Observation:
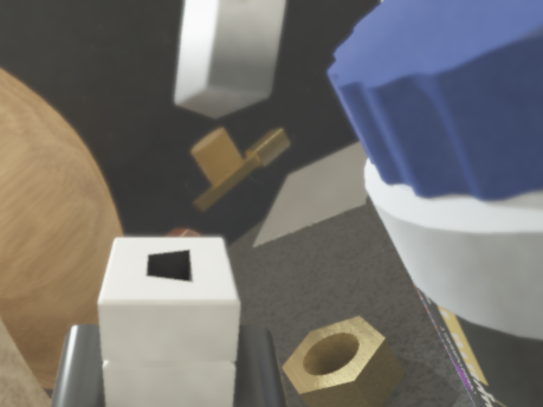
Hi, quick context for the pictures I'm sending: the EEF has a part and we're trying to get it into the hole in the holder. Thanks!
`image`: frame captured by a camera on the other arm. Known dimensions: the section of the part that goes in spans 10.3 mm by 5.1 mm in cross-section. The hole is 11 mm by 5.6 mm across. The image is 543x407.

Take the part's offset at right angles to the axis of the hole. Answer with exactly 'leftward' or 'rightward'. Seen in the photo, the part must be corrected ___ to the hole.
leftward

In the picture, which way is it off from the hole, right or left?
right

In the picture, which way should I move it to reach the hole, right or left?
left

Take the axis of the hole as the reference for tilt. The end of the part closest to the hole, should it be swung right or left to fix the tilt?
It should be swung right.

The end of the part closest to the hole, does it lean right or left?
It leans left.

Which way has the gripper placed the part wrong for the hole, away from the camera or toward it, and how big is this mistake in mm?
Toward the camera, 10 mm.

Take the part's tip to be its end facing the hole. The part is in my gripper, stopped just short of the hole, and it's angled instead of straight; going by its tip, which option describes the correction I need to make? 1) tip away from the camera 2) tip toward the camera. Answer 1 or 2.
1

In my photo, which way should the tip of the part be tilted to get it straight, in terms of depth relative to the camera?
Away from the camera
